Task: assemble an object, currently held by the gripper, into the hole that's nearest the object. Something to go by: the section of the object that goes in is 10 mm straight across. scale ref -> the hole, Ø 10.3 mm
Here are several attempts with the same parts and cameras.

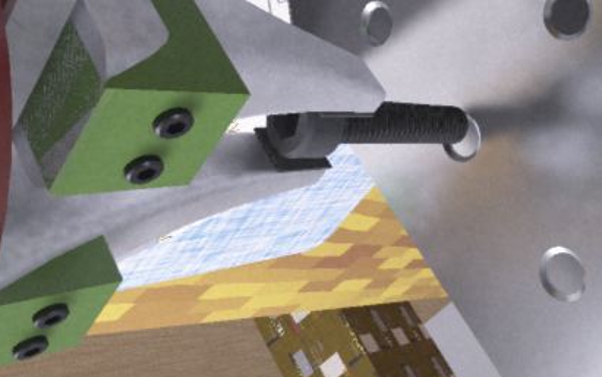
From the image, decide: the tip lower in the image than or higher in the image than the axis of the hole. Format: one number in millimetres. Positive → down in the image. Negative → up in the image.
-3.4
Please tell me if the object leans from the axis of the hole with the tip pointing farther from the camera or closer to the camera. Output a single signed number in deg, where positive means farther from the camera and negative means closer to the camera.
-2
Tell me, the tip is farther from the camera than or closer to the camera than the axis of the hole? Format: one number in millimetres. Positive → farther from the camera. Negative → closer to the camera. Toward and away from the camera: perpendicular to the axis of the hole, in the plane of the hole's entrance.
-1.2
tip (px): (454, 125)
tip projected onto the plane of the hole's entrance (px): (463, 124)

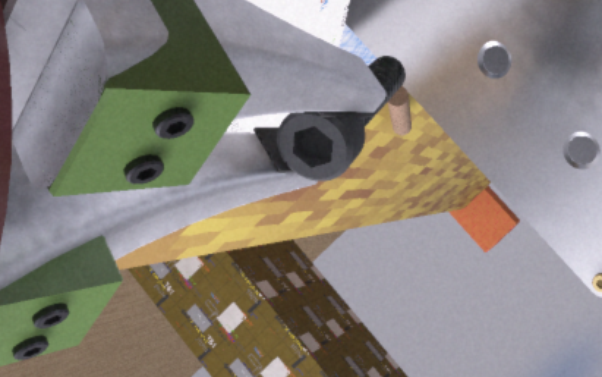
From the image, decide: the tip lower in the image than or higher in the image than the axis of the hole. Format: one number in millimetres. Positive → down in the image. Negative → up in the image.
-1.8
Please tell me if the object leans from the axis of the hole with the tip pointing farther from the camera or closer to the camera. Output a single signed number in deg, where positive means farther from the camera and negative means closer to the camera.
+12
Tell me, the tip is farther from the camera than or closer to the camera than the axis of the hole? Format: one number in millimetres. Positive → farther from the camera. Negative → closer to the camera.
+4.8
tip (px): (388, 72)
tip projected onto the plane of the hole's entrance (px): (481, 57)

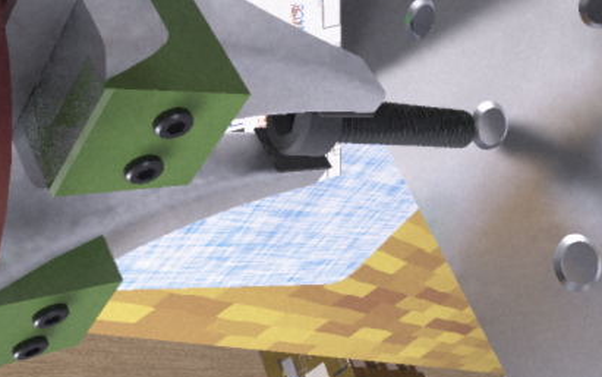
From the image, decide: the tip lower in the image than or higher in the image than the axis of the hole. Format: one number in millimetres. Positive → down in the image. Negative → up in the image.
+2.2
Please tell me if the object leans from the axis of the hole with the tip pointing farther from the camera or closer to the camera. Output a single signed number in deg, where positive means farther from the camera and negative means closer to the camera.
-1
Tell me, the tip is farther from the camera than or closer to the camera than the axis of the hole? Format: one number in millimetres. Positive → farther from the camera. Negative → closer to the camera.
+0.3
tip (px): (462, 129)
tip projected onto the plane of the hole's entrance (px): (486, 133)

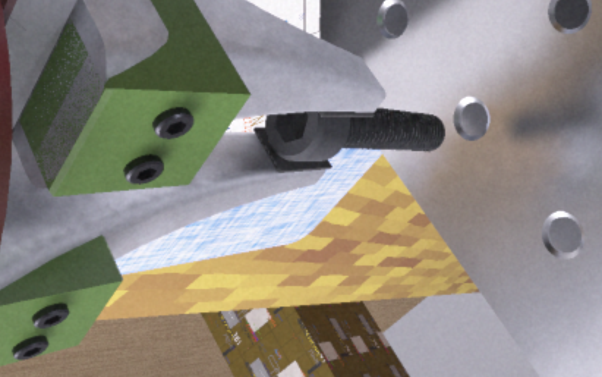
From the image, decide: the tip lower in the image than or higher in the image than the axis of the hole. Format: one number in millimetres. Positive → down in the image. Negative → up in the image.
+3.4
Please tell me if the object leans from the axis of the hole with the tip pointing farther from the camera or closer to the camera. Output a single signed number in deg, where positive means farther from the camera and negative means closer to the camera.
+5
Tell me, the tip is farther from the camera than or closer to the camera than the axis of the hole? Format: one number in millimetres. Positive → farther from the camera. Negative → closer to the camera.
-2.9
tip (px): (430, 133)
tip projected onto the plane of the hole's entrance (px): (480, 129)

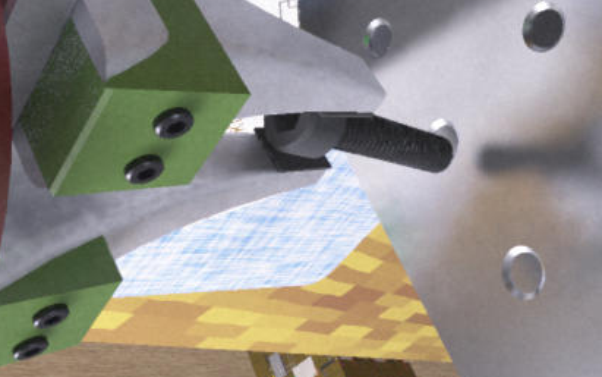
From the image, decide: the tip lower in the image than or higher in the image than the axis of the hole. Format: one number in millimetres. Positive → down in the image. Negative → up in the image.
+3.5
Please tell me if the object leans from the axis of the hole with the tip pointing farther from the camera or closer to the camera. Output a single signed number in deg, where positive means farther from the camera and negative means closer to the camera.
+5
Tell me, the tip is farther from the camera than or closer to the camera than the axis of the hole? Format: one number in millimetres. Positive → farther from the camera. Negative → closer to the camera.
-8.5
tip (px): (438, 155)
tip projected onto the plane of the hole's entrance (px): (463, 157)

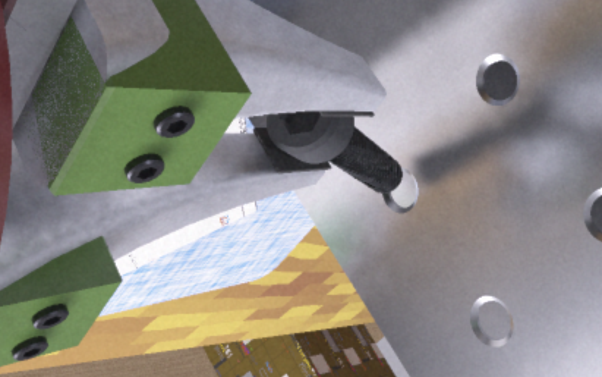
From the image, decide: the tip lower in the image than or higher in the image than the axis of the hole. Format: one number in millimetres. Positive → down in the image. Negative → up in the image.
-4.4
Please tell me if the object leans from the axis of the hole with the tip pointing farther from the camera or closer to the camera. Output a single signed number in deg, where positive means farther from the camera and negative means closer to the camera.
+24
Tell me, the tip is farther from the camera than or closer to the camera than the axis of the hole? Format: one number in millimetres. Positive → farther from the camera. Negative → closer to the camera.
-2.6
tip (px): (385, 175)
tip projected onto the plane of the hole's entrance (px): (404, 173)

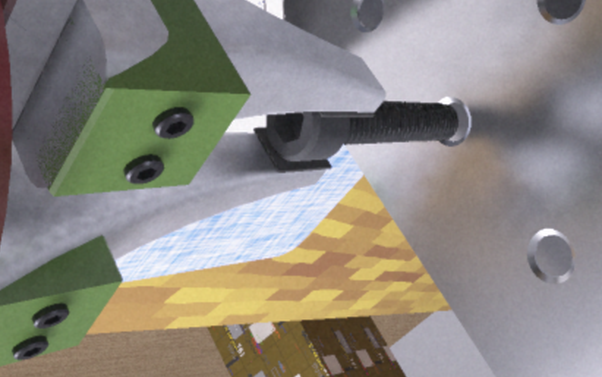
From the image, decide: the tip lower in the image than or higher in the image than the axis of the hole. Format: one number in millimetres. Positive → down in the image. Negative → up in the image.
0.0
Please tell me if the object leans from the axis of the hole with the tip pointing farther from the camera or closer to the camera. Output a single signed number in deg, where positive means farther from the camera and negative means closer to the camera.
0
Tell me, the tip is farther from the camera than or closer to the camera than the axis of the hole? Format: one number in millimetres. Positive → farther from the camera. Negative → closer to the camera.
0.0
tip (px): (444, 121)
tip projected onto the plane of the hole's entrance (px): (450, 121)

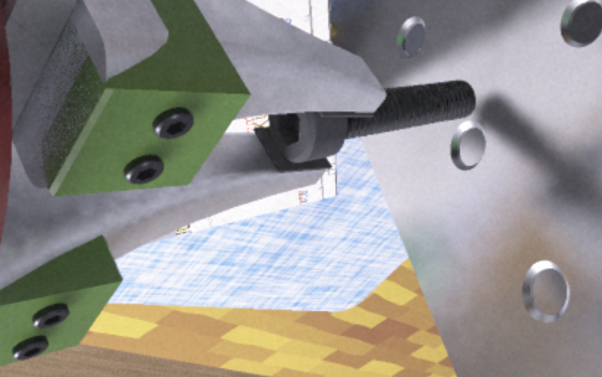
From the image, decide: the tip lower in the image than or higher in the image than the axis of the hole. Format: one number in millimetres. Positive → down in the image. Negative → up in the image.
-11.2
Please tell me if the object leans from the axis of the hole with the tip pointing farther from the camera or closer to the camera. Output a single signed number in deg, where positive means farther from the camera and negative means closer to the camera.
+7
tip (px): (462, 98)
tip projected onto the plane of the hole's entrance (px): (475, 103)
